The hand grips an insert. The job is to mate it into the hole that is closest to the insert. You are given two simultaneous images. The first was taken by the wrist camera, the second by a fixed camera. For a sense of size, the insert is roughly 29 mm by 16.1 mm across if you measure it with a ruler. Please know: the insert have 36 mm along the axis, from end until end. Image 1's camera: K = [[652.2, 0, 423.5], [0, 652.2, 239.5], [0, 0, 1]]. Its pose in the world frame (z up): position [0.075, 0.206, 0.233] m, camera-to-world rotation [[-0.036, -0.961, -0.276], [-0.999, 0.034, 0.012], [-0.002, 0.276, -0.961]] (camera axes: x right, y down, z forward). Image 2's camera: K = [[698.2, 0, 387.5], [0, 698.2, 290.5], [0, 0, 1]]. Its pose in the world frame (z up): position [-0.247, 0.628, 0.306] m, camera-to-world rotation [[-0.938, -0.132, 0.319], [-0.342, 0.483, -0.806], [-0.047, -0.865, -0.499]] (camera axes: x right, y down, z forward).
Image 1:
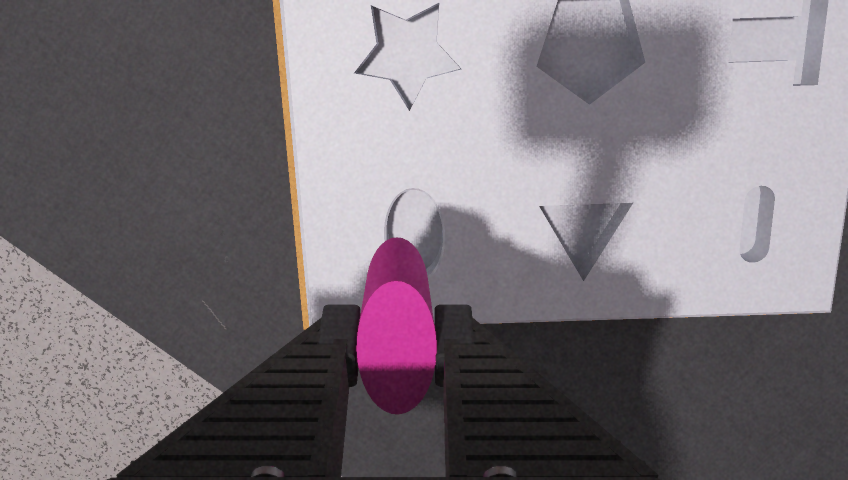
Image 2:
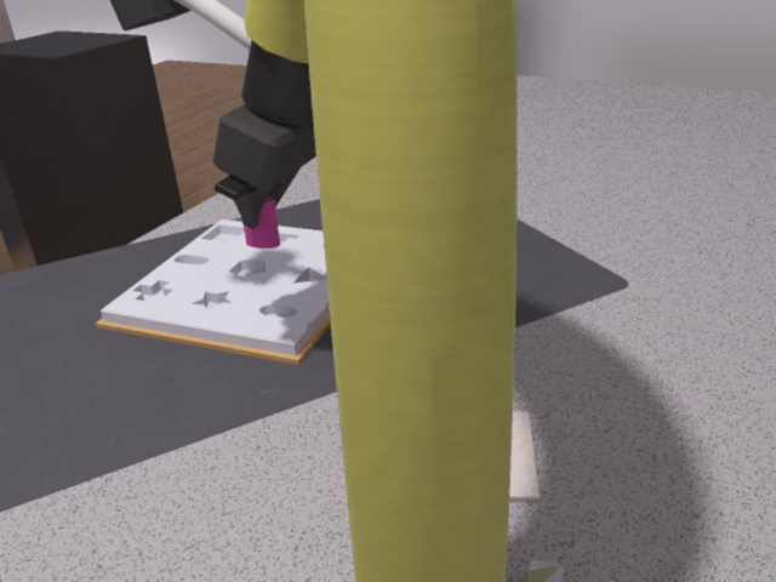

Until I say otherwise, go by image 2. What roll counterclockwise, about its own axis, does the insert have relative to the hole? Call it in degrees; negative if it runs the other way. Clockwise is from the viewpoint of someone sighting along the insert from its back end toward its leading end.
-2
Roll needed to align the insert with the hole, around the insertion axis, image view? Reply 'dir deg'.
ccw 2
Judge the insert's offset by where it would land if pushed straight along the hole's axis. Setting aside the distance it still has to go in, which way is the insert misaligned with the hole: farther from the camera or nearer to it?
Nearer
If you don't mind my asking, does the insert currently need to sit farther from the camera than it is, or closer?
farther
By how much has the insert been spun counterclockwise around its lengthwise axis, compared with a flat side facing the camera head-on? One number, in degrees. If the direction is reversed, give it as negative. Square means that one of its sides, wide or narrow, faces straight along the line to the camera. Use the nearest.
-35
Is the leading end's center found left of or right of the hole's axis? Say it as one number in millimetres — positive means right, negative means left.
-3.8
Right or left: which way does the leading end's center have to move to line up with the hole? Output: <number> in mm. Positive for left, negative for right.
-3.8
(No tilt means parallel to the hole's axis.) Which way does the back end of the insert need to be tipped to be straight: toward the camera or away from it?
The back end needs to be tipped toward the camera.
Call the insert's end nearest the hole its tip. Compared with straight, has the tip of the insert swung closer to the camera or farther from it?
closer
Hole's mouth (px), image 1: (414, 236)
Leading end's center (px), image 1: (397, 292)
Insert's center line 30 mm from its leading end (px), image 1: (396, 338)
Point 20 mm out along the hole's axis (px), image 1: (413, 253)
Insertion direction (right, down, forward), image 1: [0.00, -0.28, 0.96]
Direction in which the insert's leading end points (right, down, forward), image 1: [-0.04, -0.24, 0.97]
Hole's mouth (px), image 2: (278, 310)
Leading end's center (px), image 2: (263, 244)
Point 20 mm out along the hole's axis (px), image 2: (275, 288)
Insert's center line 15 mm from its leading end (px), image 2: (260, 225)
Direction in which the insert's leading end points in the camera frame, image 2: [0.06, 0.89, 0.46]
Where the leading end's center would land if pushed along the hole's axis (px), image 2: (273, 311)
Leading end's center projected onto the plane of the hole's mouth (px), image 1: (404, 230)
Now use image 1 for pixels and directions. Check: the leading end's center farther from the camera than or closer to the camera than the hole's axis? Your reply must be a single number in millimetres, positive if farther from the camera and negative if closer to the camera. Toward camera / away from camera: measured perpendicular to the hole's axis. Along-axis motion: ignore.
-1.9
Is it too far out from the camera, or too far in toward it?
Too far in toward the camera, 1.9 mm.
